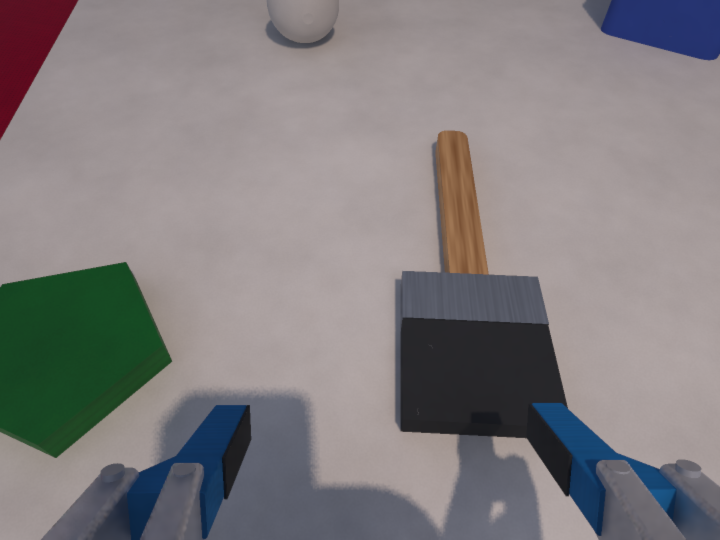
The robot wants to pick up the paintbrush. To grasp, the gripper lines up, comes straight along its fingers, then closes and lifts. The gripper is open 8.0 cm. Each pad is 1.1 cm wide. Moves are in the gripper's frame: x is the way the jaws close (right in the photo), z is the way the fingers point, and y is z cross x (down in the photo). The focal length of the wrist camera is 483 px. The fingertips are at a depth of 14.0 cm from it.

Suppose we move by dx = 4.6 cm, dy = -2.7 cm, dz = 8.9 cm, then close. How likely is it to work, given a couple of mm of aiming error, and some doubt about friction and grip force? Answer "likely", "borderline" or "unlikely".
borderline
